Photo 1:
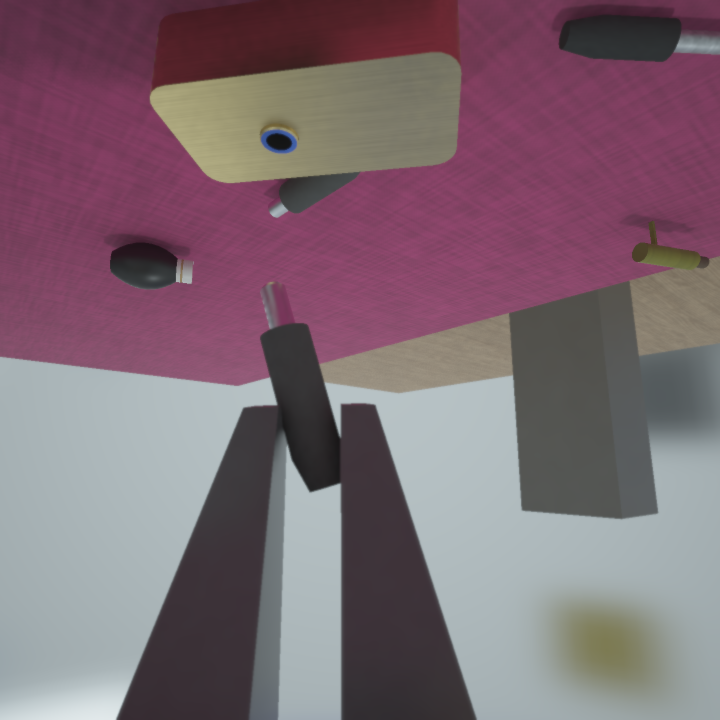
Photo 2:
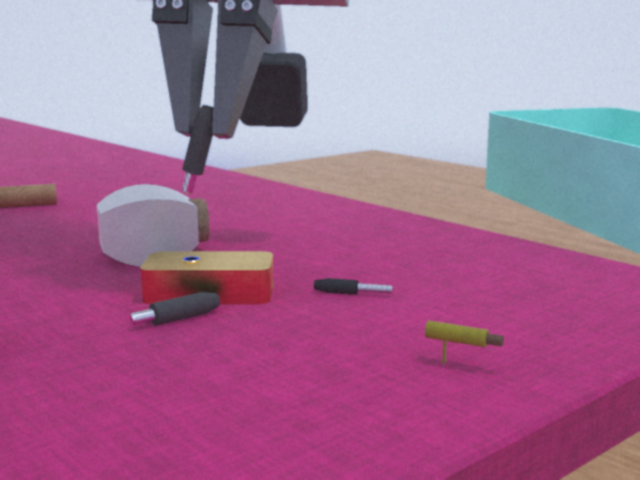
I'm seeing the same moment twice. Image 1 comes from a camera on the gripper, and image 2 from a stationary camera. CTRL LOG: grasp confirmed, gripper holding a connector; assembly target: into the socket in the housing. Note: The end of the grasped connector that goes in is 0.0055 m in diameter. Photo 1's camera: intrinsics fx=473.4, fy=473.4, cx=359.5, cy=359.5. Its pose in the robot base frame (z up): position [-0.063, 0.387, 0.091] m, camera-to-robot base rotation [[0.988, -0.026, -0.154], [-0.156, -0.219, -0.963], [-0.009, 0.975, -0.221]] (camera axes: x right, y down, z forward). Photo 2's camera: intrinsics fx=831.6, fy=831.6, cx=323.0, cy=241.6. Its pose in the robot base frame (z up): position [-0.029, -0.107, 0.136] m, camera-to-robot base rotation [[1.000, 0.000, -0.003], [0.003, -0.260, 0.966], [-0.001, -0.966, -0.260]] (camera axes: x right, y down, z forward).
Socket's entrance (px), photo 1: (279, 141)
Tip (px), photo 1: (271, 285)
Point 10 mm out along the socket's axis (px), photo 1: (277, 180)
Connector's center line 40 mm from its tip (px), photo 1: (321, 467)
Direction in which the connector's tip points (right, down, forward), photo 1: [-0.28, -0.94, 0.21]
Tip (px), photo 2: (187, 192)
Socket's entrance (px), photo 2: (191, 258)
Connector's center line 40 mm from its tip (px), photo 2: (207, 114)
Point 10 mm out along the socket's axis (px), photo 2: (190, 239)
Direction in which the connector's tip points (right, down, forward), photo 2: [-0.29, 0.91, 0.30]
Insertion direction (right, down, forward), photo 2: [0.00, 0.97, 0.26]
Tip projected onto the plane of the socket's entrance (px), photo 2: (190, 259)
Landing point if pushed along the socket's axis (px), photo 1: (279, 145)

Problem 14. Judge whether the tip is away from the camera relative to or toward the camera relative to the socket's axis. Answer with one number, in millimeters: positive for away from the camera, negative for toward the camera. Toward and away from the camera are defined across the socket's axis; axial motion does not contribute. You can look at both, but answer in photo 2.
-1.1

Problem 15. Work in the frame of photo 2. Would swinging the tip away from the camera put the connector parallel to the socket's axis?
No

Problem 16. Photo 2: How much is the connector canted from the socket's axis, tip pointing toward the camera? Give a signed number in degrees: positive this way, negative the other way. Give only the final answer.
-6

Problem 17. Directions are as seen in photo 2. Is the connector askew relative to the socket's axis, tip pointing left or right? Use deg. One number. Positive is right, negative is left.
-16
